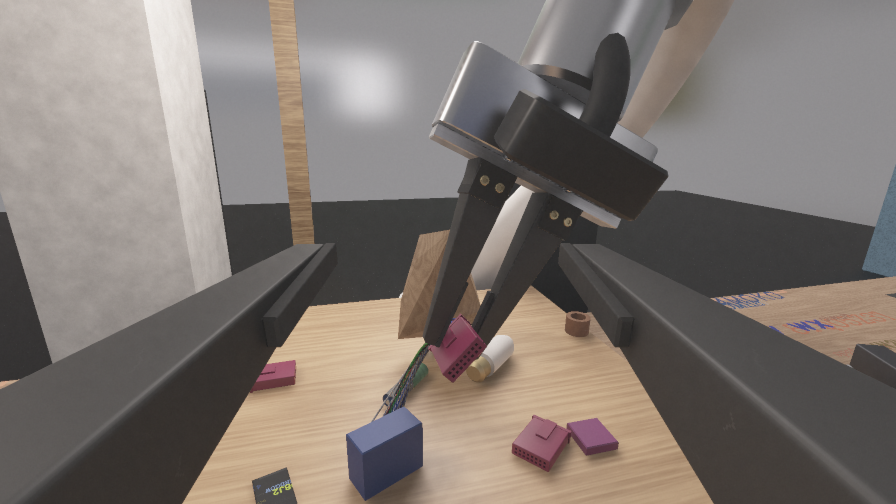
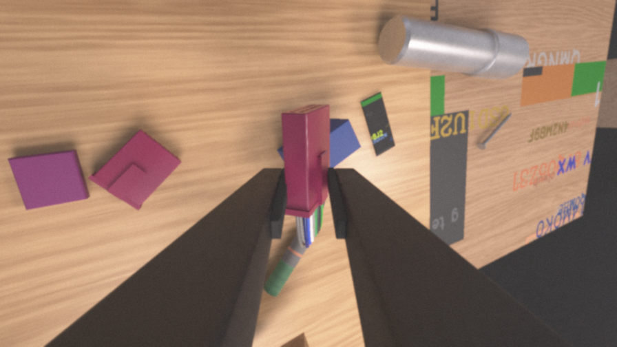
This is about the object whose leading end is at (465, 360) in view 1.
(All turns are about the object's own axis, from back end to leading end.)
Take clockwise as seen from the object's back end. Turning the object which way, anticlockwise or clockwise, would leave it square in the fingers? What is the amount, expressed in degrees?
Clockwise, 20 degrees

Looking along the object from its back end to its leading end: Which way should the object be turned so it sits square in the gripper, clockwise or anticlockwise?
Clockwise

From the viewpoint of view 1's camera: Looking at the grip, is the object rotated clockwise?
Yes

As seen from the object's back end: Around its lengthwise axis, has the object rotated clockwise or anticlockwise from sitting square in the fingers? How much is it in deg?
Anticlockwise, 20 degrees
